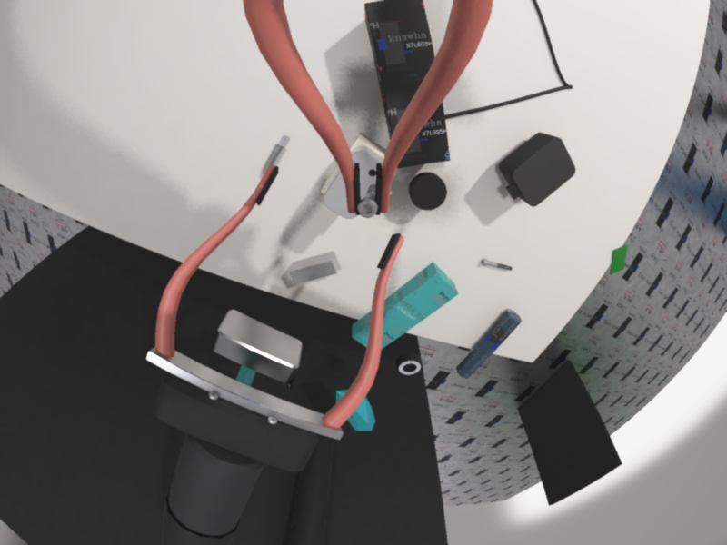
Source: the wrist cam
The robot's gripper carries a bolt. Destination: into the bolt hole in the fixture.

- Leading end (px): (373, 188)
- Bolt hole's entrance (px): (372, 173)
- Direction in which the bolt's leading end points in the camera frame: [0.08, -0.46, 0.89]
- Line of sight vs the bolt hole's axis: 13°

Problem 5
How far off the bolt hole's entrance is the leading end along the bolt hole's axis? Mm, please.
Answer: Unclear from nearly end-on: roughly 37 to 58 mm. A side view would settle it.
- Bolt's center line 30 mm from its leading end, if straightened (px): (374, 208)
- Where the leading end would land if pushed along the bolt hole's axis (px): (372, 170)
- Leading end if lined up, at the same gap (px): (373, 192)

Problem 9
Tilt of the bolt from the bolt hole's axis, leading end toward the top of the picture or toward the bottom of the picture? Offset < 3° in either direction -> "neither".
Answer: Down

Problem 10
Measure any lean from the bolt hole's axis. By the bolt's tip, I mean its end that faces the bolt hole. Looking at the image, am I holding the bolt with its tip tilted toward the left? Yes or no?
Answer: No

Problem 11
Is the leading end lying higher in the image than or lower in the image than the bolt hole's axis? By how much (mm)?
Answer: Higher, 2 mm
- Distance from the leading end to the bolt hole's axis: 2 mm
